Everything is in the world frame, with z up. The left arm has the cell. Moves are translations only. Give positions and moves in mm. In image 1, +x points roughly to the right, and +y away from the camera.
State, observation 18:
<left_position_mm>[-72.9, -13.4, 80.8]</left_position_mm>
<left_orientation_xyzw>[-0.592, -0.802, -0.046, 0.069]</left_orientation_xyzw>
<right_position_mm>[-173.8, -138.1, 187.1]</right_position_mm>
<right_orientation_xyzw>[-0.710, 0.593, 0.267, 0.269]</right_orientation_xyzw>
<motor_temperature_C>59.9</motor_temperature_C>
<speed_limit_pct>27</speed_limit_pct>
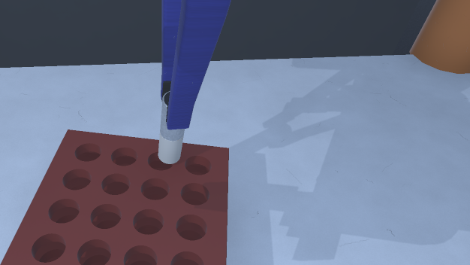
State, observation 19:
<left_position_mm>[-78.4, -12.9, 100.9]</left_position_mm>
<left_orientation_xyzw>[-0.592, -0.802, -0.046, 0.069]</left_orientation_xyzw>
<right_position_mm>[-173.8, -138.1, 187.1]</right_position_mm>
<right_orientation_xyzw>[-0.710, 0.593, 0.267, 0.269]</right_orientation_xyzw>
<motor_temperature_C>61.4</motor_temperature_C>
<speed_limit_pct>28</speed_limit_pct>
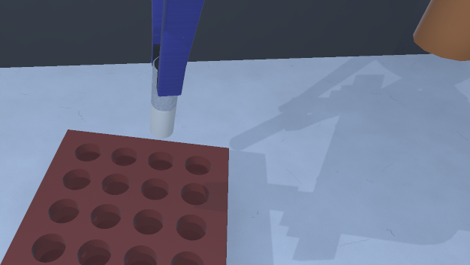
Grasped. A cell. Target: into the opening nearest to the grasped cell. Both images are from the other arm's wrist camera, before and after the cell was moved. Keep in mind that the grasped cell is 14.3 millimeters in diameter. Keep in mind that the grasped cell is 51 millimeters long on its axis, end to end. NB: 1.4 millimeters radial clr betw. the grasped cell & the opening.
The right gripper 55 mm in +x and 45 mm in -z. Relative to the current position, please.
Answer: [55.0, 0.0, -45.0]
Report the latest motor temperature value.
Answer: 61.4 C
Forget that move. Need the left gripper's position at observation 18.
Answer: [-72.9, -13.4, 80.8]
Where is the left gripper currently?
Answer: [-78.4, -12.9, 100.9]
